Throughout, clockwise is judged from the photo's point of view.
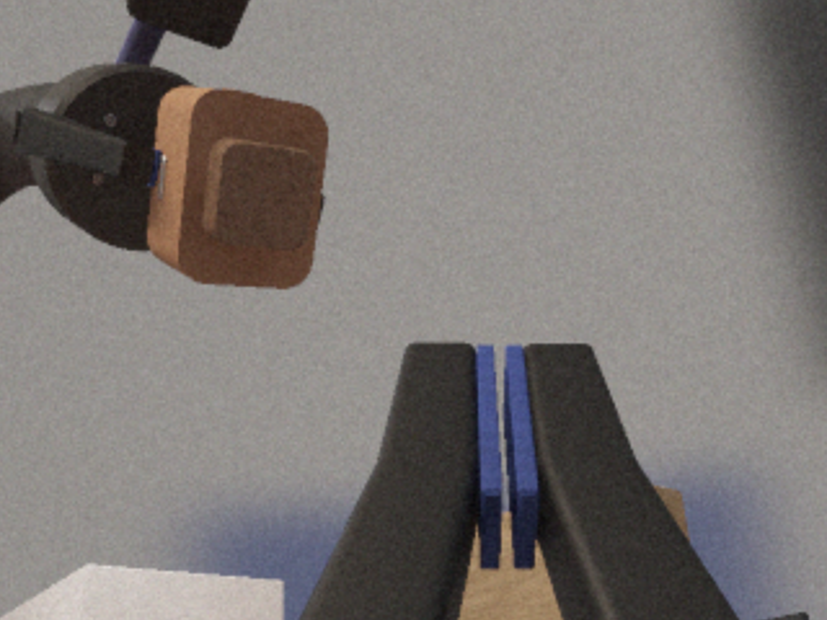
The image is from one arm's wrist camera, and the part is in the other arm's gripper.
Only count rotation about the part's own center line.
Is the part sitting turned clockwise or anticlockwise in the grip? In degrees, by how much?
7 degrees anticlockwise
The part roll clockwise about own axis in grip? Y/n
No
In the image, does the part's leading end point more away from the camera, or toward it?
Toward
